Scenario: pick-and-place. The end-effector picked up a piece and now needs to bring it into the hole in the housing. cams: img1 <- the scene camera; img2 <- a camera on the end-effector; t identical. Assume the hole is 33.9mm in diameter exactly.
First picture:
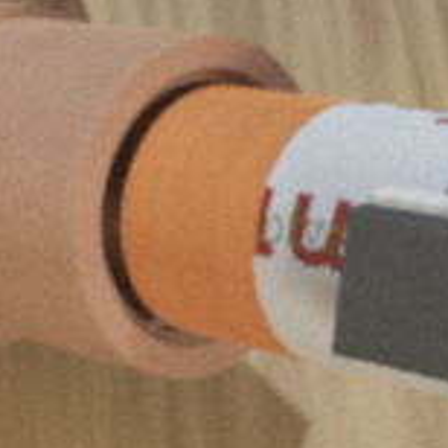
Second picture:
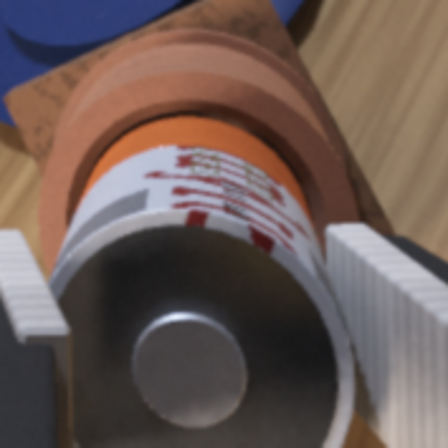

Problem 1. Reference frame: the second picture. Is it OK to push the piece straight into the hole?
Yes. It's lined up and straight, so slide it straight in.
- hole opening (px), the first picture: (205, 208)
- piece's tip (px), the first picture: (211, 209)
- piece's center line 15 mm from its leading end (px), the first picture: (295, 224)
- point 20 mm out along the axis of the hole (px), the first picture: (318, 229)
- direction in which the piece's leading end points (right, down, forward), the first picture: [-0.59, -0.14, 0.79]
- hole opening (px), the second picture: (194, 227)
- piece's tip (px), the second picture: (194, 229)
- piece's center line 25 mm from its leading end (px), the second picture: (192, 275)
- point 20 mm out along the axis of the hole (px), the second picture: (194, 262)
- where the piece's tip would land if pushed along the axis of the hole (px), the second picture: (194, 227)
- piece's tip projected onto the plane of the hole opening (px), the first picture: (204, 208)
